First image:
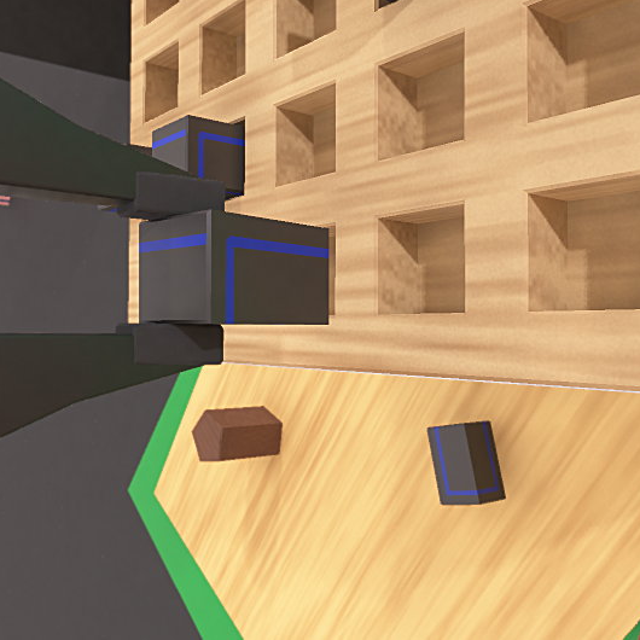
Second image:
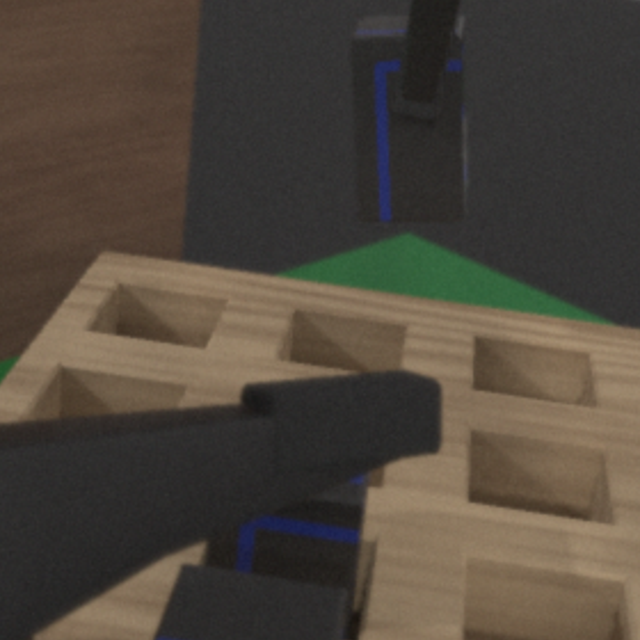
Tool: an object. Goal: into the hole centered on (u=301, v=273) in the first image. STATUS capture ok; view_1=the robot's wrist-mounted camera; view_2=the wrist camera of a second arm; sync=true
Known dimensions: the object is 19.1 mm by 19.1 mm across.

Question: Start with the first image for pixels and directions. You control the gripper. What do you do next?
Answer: Swing the object's rear end 9 degrees away from the viewer, pivoting on its tip. Shift the object 1.6 mm toward the top of the picture and 26.5 mm away from the viewer. Then guide it straight in.

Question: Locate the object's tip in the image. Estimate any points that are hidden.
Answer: [292, 279]

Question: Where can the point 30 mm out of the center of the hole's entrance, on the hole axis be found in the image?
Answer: [208, 266]

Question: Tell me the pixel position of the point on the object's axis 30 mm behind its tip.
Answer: [186, 270]

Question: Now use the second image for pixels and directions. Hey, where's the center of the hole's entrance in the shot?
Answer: [533, 368]

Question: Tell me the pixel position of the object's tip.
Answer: [414, 204]

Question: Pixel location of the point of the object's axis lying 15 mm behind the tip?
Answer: [412, 127]

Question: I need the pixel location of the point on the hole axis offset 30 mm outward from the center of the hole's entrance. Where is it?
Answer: [558, 219]

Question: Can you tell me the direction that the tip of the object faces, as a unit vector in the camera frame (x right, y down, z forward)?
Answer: [0.04, 0.96, 0.27]

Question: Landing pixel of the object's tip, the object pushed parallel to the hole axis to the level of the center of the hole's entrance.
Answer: [397, 337]

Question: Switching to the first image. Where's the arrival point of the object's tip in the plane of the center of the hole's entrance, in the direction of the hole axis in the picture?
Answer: [381, 284]
